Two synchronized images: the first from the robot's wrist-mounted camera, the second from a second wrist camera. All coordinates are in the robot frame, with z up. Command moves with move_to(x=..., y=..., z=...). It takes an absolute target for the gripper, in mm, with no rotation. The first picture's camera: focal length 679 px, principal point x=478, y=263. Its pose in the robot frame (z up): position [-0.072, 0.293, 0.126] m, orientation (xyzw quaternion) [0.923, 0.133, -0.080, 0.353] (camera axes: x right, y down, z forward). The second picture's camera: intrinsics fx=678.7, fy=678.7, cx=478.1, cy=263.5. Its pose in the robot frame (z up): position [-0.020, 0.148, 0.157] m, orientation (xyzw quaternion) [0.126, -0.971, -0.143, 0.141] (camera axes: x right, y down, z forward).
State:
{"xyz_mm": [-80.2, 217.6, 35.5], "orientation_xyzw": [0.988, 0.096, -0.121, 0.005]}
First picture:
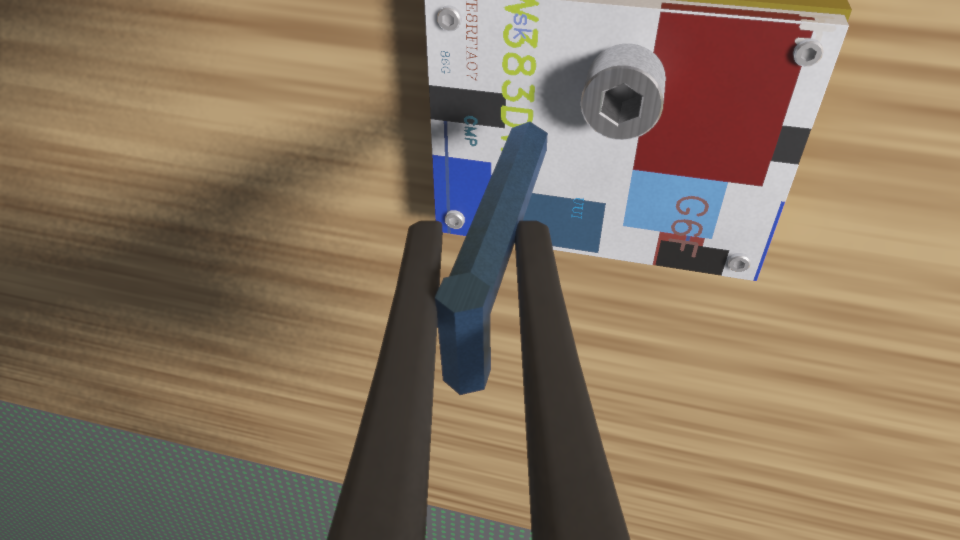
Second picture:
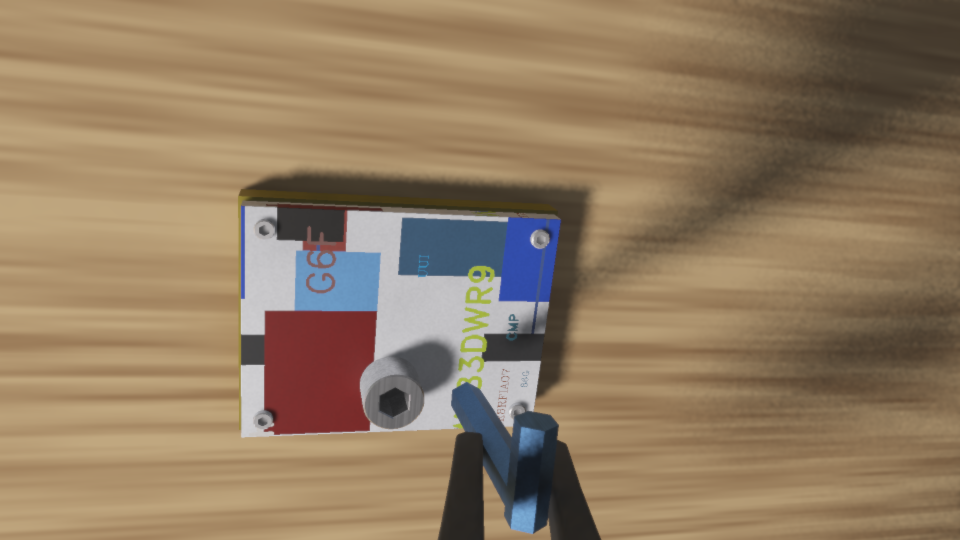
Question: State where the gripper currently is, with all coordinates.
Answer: [-80.2, 217.6, 35.5]
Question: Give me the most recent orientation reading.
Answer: [0.988, 0.096, -0.121, 0.005]
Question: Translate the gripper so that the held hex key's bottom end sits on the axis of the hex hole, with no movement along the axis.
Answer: move_to(x=-65.0, y=226.3, z=35.5)
